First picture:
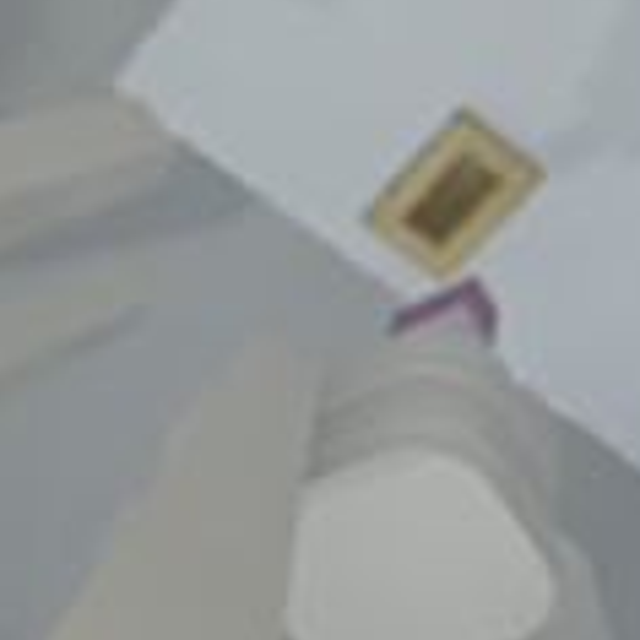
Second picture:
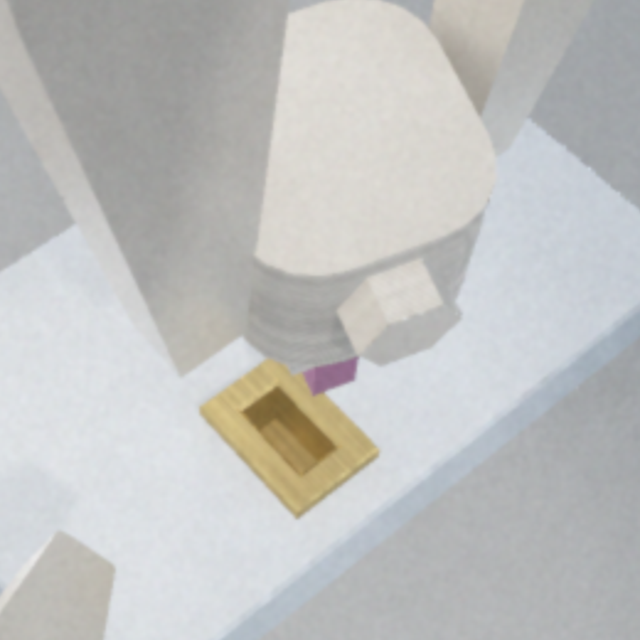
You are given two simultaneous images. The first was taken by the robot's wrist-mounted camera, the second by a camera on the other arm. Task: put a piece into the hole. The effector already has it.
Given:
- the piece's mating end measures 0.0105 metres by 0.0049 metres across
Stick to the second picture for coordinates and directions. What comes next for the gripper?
Tilt the piece's back end 7° farther from the camera, pivoting on its tip. Roll it 18° counterclockwise, as seen from its back end. Move the piece 2.4 mm left and 1.2 mm farther from the camera. Then push it straight in.

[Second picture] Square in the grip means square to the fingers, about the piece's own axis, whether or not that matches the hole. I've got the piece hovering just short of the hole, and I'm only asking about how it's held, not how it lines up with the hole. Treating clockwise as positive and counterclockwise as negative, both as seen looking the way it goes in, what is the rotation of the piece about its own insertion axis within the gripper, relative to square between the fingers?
18°

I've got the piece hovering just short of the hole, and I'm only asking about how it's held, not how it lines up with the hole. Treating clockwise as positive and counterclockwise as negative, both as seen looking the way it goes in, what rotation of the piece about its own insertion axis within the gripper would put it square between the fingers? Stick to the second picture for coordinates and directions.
-18°
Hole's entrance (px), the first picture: (452, 202)
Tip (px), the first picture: (447, 308)
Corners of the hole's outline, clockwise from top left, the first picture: (464, 155), (502, 184), (439, 248), (402, 221)
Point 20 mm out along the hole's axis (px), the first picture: (455, 287)
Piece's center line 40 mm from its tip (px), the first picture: (397, 560)
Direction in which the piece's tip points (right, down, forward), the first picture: [0.10, -0.47, 0.88]
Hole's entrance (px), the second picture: (289, 426)
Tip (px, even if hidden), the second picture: (314, 349)
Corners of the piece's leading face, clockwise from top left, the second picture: (278, 318), (317, 304), (352, 380), (312, 395)
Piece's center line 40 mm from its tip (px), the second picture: (335, 142)
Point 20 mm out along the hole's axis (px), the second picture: (293, 340)
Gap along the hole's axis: 20.3 mm
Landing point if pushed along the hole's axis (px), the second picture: (308, 435)
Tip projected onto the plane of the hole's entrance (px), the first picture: (444, 221)

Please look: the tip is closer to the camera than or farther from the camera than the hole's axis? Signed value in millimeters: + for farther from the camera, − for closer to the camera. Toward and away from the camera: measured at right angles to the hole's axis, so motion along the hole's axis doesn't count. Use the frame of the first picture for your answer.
2.5

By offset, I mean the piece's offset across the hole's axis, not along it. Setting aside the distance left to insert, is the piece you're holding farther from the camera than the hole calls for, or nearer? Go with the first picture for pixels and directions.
Farther
